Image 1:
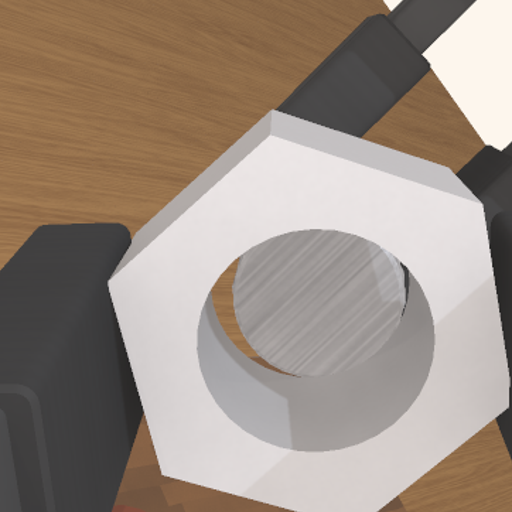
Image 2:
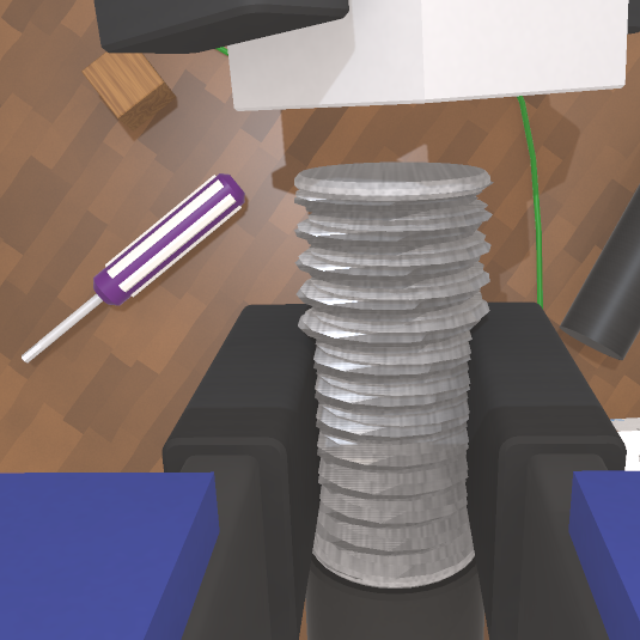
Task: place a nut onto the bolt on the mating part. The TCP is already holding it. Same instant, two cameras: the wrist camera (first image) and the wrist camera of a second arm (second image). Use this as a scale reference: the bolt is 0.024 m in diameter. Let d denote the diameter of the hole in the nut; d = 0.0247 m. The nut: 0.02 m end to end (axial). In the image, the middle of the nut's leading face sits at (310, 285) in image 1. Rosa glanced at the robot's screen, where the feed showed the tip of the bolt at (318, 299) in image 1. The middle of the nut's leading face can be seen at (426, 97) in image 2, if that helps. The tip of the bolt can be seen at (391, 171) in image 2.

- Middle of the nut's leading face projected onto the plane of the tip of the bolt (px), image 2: (425, 172)
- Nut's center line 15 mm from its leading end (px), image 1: (314, 326)
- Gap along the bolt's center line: 8 mm
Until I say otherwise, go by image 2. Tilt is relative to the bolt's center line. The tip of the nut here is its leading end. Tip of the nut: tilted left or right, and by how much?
Right by 2.5°
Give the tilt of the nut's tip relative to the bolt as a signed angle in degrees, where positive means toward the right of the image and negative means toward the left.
+2.5°
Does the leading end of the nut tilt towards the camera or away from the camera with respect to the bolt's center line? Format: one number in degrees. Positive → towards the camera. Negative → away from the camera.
0.1
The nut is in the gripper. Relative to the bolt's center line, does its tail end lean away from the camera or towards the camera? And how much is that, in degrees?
0.1° away
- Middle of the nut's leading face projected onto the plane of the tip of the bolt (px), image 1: (310, 268)
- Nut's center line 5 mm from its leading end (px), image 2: (424, 49)
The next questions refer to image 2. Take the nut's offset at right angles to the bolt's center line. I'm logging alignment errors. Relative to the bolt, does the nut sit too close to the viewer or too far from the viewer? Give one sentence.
It sits too close to the viewer.
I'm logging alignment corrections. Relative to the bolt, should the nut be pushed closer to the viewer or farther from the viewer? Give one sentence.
It should be pushed farther from the viewer.
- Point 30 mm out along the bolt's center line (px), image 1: (321, 382)
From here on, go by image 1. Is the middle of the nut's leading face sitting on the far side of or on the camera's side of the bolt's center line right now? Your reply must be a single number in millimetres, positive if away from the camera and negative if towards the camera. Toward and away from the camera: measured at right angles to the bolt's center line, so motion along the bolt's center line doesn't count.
-4
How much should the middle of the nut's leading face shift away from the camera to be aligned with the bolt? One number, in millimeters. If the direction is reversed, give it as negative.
4
